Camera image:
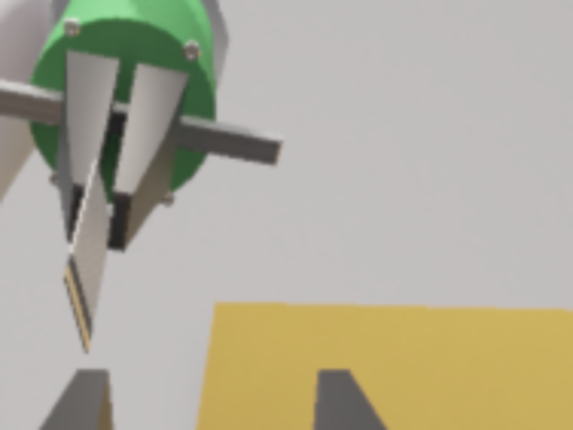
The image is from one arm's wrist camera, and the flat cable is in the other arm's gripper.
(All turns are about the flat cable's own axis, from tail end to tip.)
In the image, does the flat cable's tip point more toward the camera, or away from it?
toward
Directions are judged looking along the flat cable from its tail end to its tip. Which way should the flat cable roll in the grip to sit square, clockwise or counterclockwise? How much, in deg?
counterclockwise, 20°
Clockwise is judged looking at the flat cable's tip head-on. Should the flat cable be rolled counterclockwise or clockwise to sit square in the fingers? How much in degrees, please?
clockwise, 20°
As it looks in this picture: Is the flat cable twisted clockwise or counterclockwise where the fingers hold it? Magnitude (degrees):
counterclockwise, 20°
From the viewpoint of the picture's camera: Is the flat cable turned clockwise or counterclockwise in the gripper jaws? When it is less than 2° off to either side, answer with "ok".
counterclockwise
